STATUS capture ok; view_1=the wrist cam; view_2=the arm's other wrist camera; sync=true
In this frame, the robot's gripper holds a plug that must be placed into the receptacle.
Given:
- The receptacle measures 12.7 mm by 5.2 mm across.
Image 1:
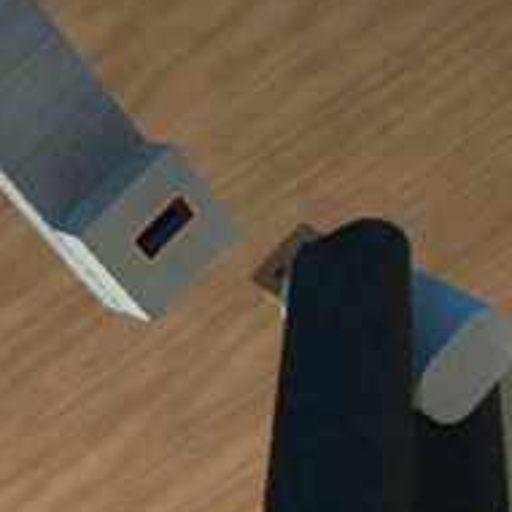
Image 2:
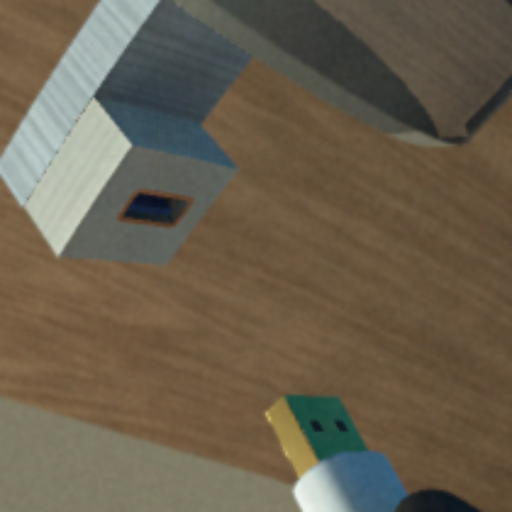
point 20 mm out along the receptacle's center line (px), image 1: [213, 238]
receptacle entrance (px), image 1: [164, 227]
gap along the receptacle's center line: 0.044 m

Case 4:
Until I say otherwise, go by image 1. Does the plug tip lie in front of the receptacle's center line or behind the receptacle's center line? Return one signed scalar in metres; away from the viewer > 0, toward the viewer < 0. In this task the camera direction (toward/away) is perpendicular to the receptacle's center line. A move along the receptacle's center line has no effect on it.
-0.001
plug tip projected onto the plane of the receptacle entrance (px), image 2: [152, 208]
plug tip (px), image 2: [302, 403]
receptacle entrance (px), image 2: [156, 208]
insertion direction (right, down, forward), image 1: [-0.60, -0.07, 0.80]

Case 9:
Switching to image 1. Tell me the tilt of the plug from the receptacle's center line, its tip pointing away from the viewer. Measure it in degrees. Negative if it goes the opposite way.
0

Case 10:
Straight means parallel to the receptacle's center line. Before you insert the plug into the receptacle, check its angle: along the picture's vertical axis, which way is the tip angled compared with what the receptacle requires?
Up

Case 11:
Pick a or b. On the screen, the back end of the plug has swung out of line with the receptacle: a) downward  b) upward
a
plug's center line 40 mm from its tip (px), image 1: [438, 348]

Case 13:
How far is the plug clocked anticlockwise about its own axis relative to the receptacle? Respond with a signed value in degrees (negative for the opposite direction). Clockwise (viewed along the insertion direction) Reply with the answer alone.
4

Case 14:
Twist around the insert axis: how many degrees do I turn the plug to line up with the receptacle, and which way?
4°, clockwise
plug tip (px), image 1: [282, 258]
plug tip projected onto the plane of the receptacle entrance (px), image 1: [161, 231]

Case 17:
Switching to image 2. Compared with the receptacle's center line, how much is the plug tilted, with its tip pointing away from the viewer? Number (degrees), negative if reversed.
5

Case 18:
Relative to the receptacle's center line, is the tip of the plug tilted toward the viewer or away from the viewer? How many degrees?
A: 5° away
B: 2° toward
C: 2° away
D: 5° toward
A
